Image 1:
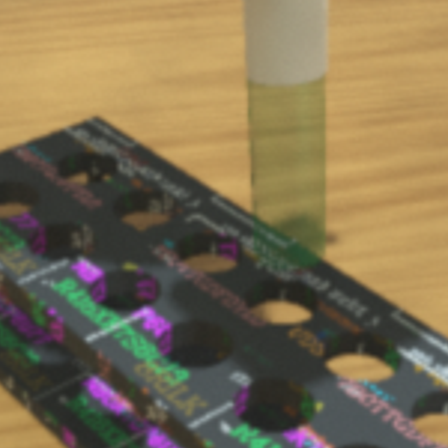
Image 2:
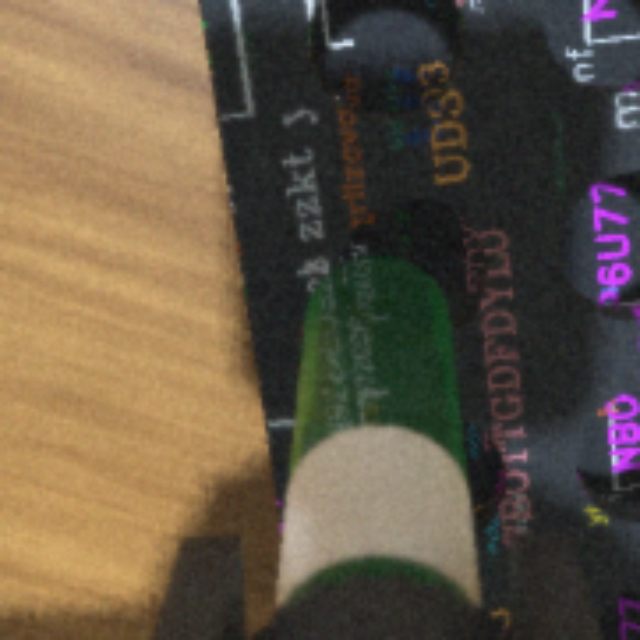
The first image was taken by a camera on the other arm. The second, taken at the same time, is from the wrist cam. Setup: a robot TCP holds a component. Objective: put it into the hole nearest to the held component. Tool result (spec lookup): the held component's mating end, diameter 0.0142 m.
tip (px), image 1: (290, 257)
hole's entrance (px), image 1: (281, 300)
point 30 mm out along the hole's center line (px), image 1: (293, 162)
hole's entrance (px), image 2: (413, 274)
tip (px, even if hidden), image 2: (377, 320)
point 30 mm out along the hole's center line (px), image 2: (421, 353)
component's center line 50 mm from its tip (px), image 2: (378, 616)
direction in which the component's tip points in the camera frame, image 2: [-0.01, -0.53, 0.85]
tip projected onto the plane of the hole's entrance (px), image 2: (377, 302)
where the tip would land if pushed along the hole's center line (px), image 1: (287, 287)

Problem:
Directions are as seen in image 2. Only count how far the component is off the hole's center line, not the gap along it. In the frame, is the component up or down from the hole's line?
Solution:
It's down from the line in the frame.

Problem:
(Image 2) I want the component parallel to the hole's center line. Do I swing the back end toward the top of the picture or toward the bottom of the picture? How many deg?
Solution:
up, 9.6°

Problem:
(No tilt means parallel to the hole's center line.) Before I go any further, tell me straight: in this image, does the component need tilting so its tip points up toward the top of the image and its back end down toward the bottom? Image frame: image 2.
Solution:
No

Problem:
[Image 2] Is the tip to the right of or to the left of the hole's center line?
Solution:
left

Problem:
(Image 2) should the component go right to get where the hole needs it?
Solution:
yes

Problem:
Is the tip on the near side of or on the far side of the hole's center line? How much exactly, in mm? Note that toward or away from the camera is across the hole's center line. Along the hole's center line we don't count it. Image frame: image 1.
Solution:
far side, 4.6 mm

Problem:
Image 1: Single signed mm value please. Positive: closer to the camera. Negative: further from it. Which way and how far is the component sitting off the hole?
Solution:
-4.6
